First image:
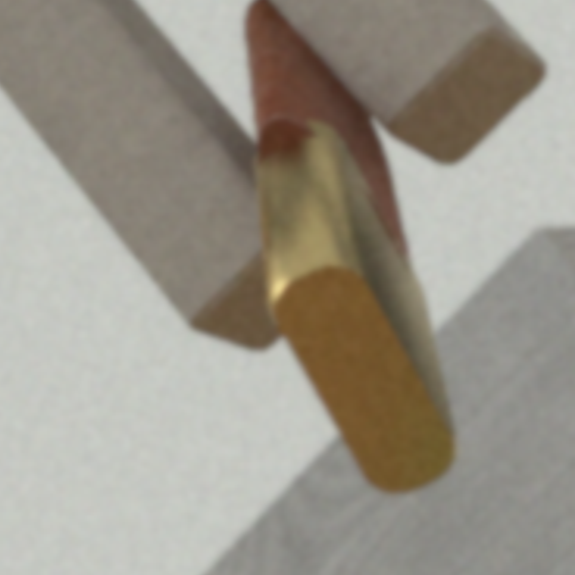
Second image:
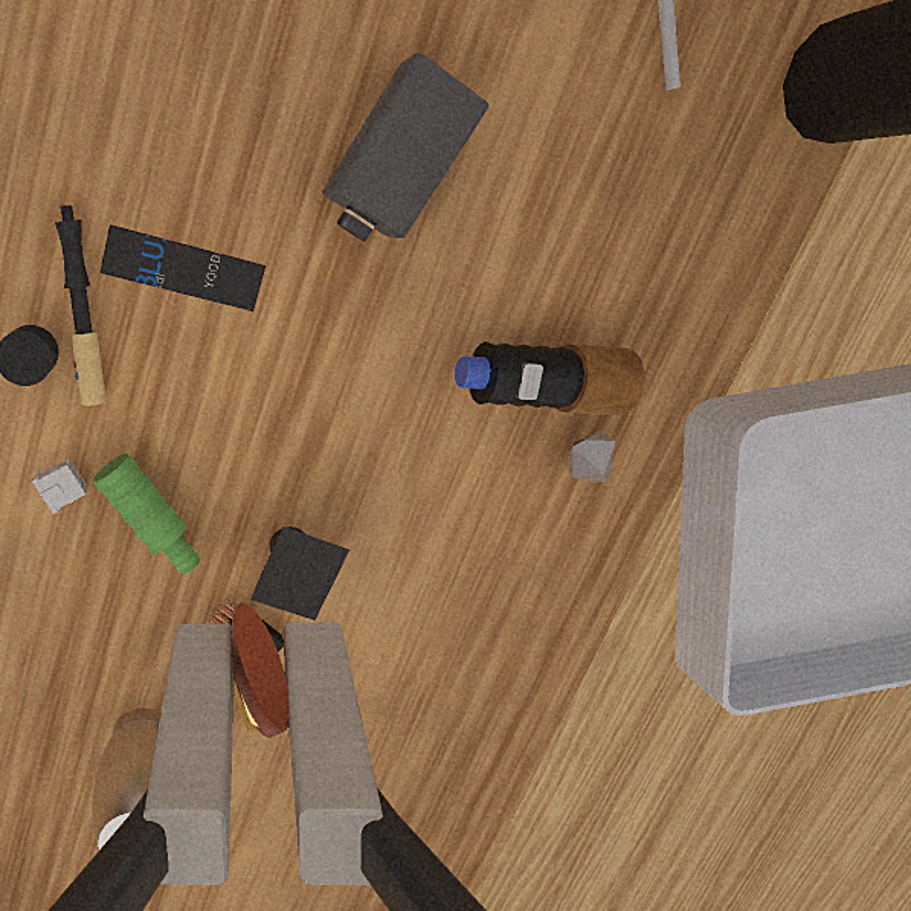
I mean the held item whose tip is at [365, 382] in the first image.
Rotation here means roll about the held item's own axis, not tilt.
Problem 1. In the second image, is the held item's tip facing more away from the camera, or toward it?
away
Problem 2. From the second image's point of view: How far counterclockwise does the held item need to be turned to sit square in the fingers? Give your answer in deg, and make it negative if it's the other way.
-18
